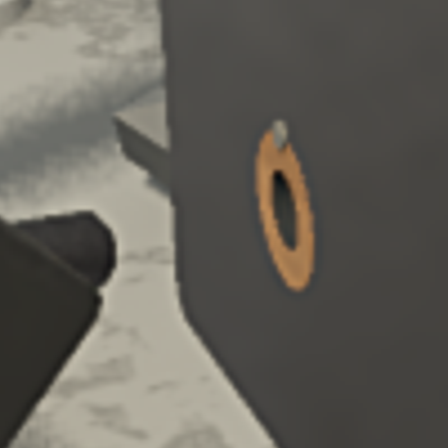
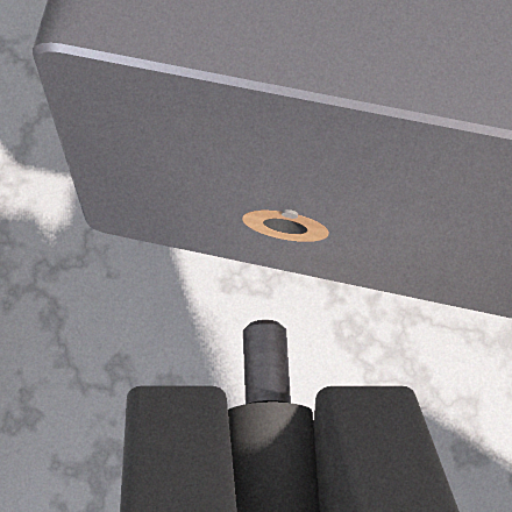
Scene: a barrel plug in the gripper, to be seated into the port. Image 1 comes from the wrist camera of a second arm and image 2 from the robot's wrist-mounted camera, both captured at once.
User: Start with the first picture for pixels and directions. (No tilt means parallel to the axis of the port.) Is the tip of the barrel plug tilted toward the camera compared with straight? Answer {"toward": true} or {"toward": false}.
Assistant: {"toward": false}
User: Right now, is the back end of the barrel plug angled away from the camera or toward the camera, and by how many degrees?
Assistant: Toward the camera, 14 degrees
